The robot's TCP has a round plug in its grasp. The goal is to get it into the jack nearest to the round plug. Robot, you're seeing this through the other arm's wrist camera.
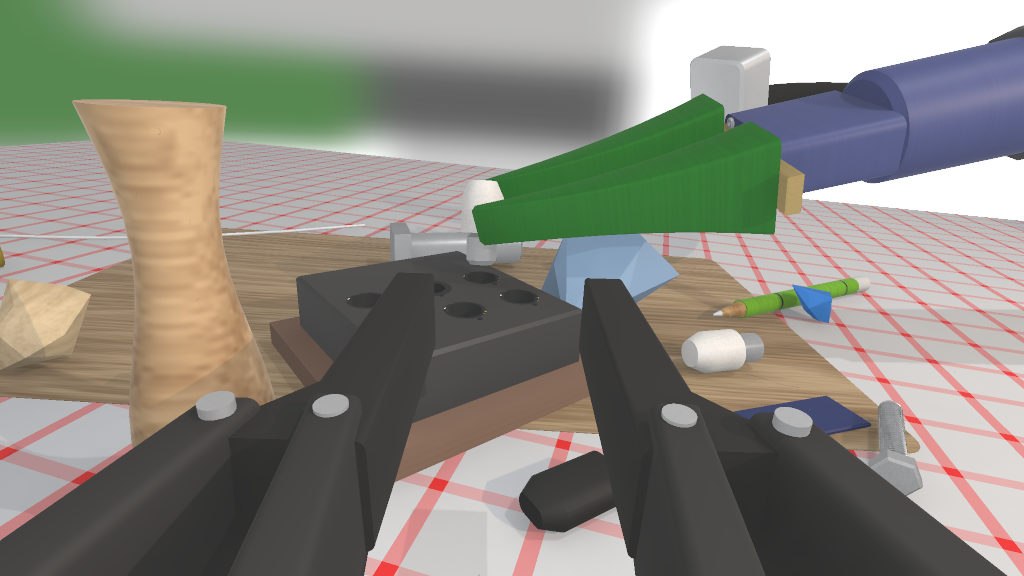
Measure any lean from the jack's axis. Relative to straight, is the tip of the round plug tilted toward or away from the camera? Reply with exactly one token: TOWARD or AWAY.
TOWARD
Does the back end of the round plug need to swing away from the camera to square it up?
No
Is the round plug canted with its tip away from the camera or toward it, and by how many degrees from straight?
Tip toward the camera, 13.8°
